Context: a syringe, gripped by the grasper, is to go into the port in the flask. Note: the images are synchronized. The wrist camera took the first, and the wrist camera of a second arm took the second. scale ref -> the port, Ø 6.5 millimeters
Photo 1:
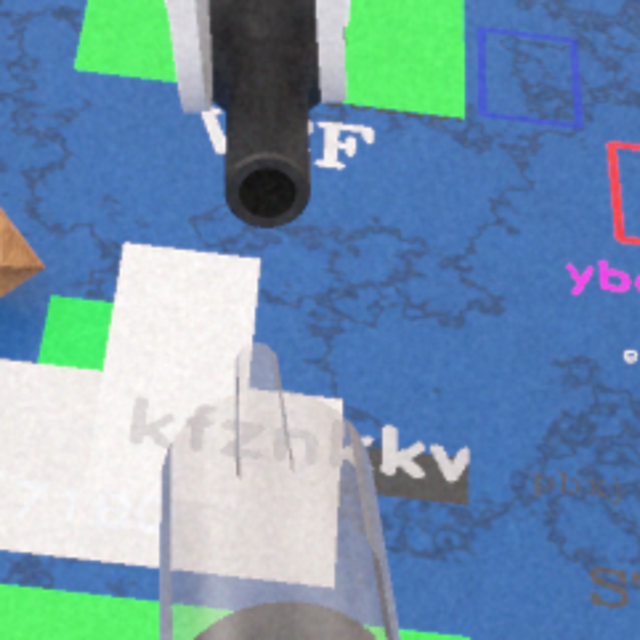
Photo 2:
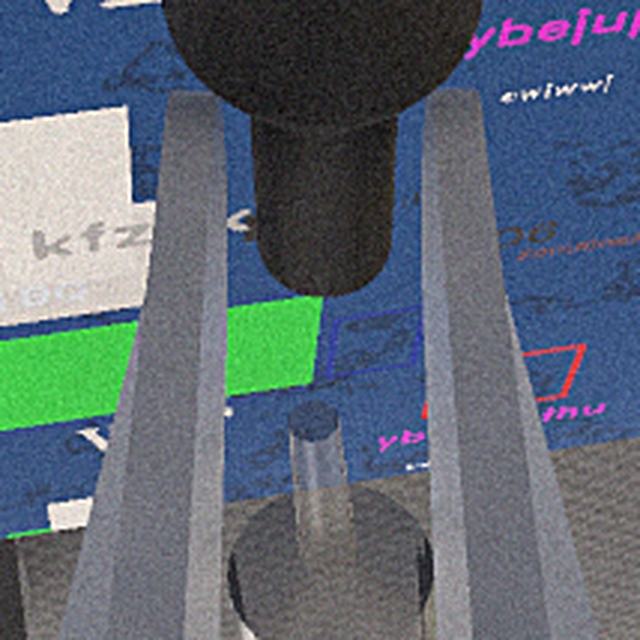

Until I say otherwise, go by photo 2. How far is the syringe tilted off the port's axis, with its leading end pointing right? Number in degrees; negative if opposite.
-3

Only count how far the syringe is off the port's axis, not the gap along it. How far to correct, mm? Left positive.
-1.1 mm

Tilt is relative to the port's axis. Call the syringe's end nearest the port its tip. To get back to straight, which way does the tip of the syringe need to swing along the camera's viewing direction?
Toward the camera

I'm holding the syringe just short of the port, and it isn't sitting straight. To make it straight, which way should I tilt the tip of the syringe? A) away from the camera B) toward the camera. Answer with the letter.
B

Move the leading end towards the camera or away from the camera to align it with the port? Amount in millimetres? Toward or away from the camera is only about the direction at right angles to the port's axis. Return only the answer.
away, 0.4 mm
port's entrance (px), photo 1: (267, 193)
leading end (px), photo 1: (256, 362)
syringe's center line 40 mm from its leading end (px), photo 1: (274, 587)
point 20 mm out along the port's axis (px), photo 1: (267, 304)
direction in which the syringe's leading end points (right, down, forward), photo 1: [-0.03, -0.65, 0.76]
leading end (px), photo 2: (313, 421)
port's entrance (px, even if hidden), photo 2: (324, 241)
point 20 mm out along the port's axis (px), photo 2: (325, 364)
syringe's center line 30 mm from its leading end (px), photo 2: (334, 605)
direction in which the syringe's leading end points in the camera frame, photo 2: [-0.07, -0.69, -0.72]
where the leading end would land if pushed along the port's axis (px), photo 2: (309, 246)
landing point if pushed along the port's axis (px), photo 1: (257, 190)
